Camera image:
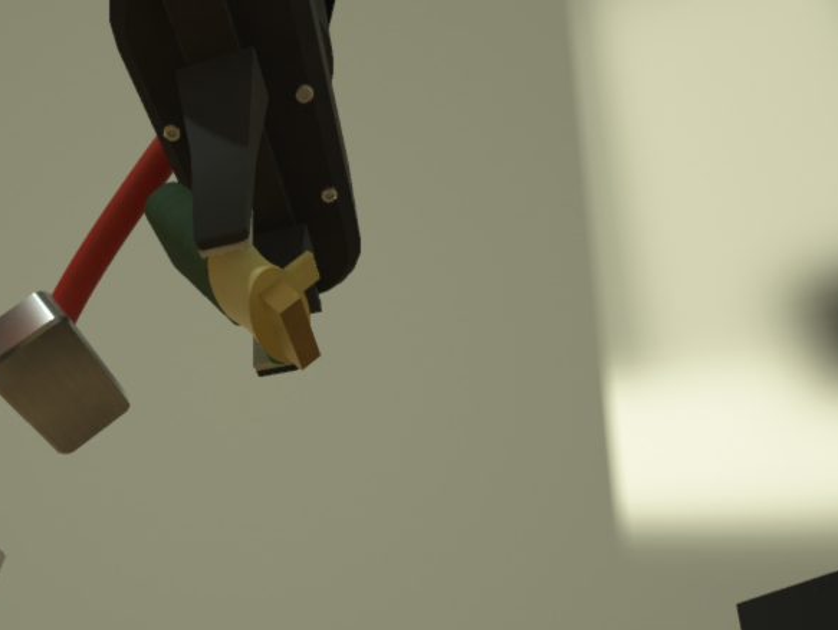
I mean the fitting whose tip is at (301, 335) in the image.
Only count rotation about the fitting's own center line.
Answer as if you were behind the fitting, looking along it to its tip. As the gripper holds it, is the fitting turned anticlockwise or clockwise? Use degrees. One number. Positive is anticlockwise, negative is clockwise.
-2
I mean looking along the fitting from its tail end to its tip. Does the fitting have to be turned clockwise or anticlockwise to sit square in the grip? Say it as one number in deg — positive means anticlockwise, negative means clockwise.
2
